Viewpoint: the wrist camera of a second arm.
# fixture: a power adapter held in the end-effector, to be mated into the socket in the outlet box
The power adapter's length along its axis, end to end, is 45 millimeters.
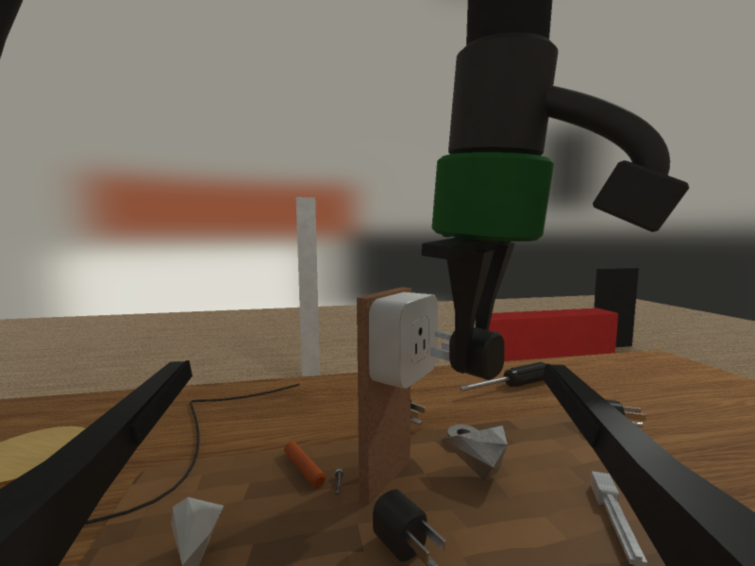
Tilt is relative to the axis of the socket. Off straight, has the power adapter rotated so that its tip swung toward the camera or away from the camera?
Away from the camera

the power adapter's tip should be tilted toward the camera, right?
yes

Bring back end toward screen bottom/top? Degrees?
Toward screen top, 4°

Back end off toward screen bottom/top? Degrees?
Toward screen bottom, 4°
